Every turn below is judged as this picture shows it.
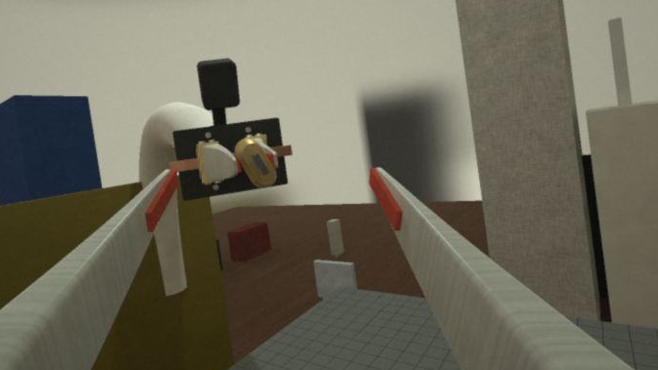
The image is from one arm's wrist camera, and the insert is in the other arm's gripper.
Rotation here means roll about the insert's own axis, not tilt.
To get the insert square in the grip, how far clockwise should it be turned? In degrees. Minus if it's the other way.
22.9
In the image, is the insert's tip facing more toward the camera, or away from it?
toward
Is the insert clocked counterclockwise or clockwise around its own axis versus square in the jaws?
counterclockwise
